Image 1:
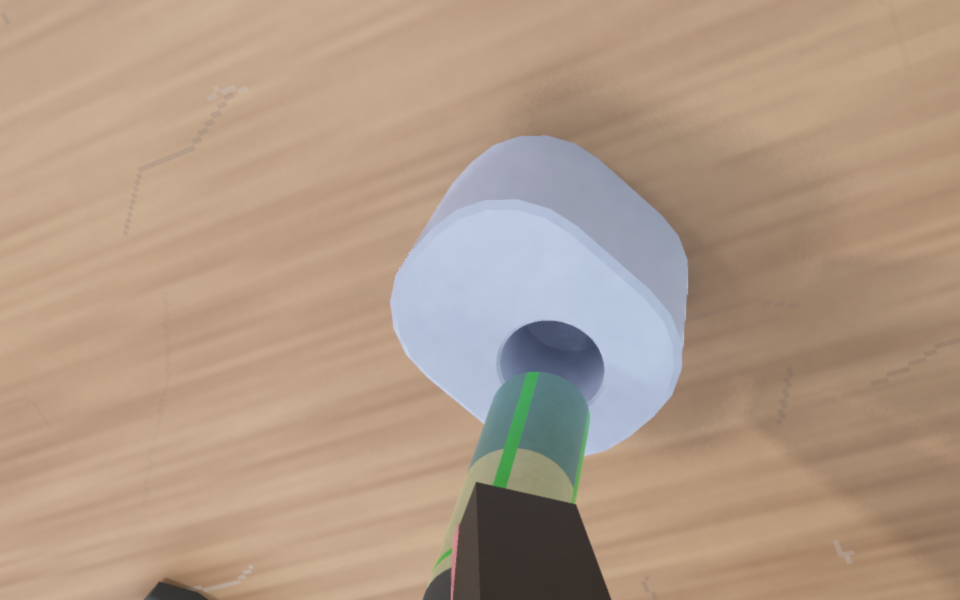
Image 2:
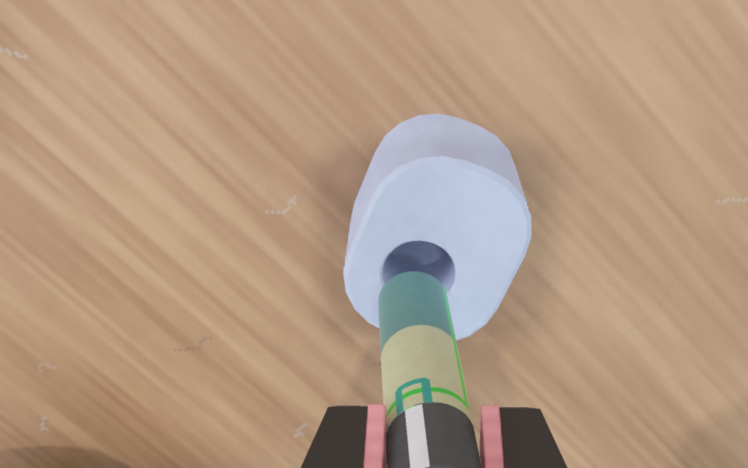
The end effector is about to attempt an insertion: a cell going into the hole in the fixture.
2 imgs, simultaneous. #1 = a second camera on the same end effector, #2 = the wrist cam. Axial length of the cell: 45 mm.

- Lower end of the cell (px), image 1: [540, 414]
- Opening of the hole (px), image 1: [551, 368]
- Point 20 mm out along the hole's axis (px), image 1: [522, 473]
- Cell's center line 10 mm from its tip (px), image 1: [527, 465]
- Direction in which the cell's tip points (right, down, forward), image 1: [0.18, -0.40, 0.90]
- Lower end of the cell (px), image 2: [412, 300]
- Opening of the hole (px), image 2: [418, 274]
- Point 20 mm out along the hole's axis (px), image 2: [420, 342]
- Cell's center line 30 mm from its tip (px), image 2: [428, 424]
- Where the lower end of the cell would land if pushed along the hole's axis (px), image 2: [412, 276]
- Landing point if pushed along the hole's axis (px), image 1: [550, 377]
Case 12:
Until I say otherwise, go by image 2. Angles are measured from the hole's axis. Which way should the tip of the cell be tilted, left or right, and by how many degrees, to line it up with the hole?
Right, 3 degrees
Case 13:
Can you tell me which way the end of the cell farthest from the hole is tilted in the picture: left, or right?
Right
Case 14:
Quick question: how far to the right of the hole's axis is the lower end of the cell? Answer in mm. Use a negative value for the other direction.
-1.1
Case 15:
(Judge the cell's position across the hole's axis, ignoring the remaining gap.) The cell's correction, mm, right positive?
1.1 mm
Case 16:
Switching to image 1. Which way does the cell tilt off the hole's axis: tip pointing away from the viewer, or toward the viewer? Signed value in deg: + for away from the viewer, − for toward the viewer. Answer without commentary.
3
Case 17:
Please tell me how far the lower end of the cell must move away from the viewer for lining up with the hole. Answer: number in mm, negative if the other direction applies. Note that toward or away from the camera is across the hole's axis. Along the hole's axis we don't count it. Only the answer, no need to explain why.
-1.1
